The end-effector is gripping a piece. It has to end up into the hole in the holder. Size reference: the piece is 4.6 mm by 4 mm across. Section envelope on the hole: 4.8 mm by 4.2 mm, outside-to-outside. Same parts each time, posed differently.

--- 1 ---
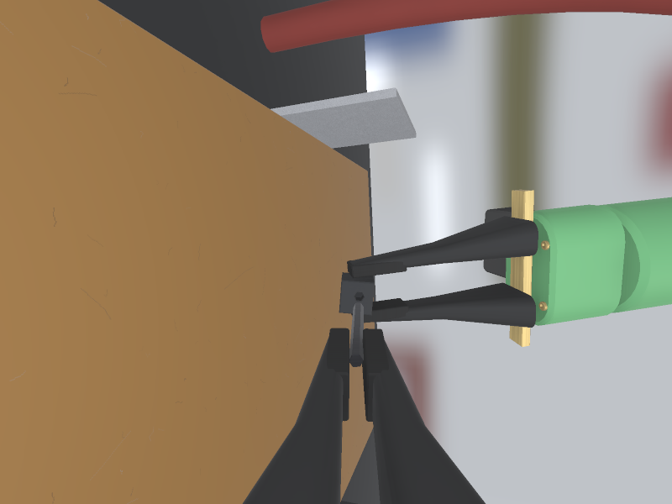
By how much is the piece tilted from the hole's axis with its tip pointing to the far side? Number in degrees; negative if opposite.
1

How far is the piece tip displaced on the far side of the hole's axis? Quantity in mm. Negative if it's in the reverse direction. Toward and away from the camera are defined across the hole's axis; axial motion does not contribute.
-3.7

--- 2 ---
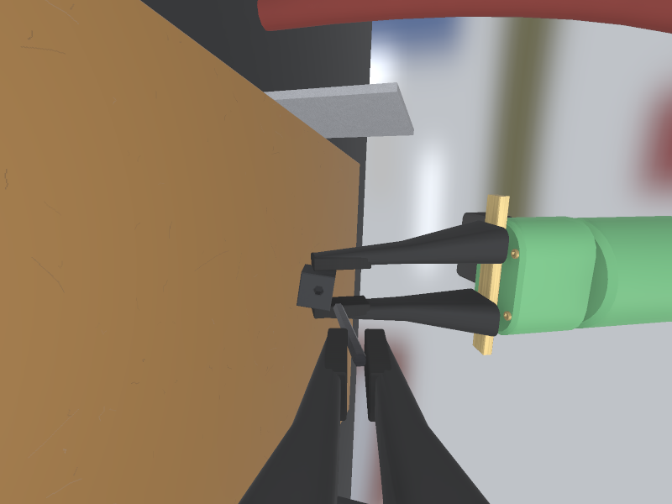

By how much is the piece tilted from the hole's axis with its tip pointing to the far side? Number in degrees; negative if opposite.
4

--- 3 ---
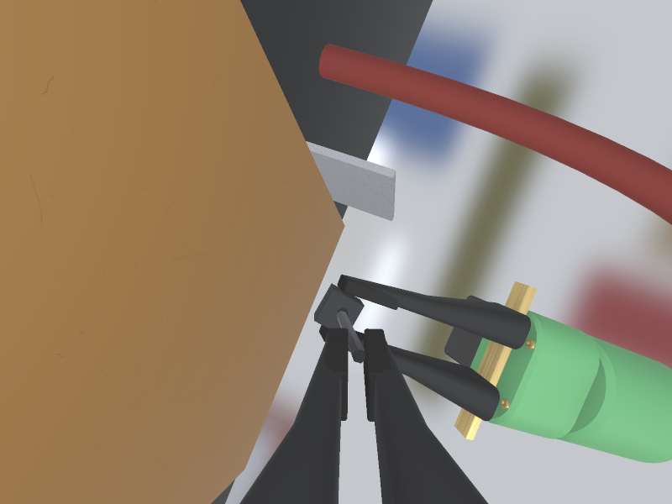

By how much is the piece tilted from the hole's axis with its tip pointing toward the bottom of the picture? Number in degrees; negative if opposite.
-1

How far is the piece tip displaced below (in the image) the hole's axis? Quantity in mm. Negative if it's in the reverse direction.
-0.5

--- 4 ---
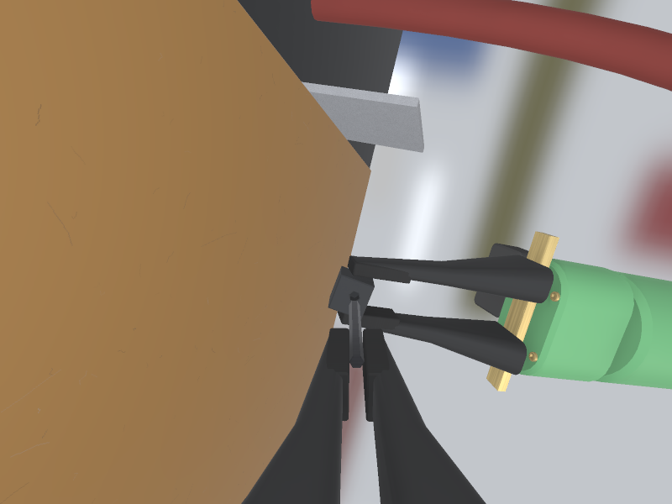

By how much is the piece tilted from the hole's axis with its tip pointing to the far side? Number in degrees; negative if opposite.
0

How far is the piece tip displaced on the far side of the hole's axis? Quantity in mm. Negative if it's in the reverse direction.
0.0

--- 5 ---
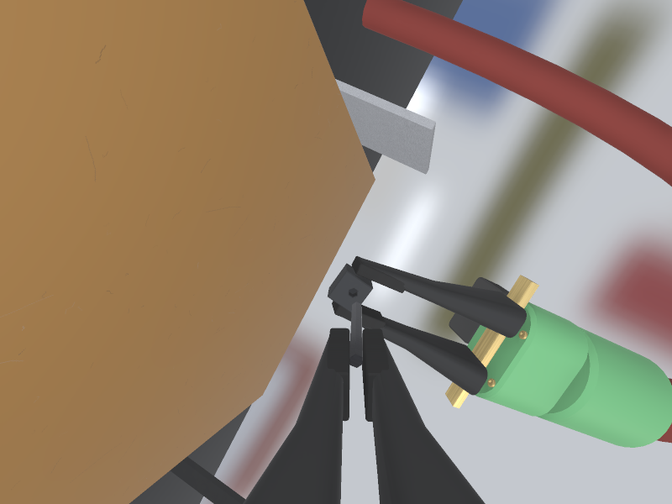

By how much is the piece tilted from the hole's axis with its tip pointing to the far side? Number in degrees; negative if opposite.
1

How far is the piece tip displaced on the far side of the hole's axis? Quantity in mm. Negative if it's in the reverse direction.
-2.9

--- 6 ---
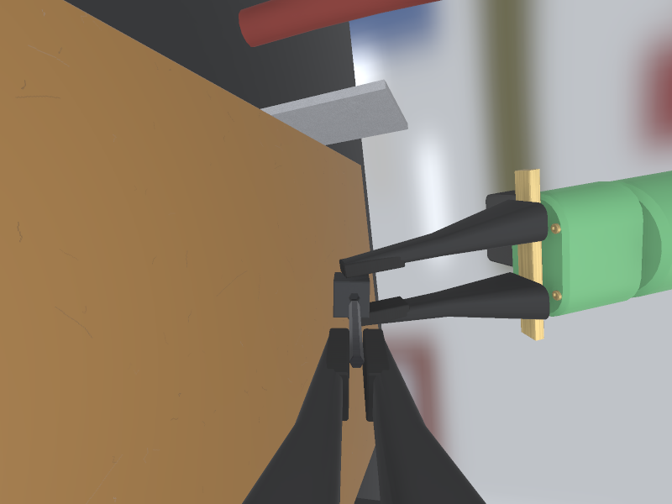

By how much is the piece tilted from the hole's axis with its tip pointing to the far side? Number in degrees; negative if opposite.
0

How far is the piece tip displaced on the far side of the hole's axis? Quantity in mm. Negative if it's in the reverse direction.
0.0

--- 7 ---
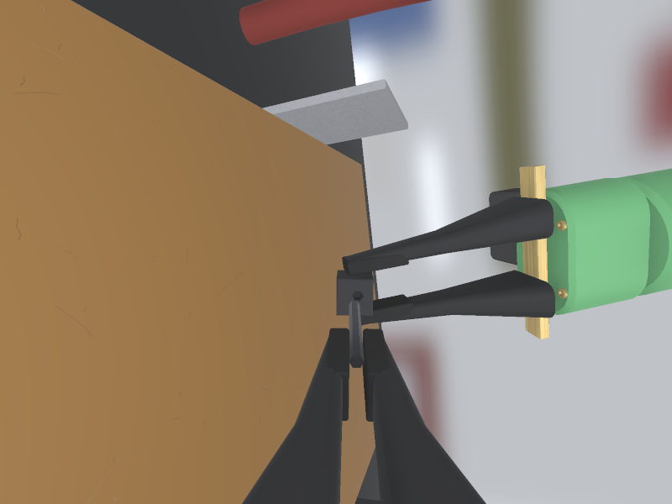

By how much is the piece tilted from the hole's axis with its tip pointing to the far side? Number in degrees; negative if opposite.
0

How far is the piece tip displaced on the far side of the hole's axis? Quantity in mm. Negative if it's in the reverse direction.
1.6
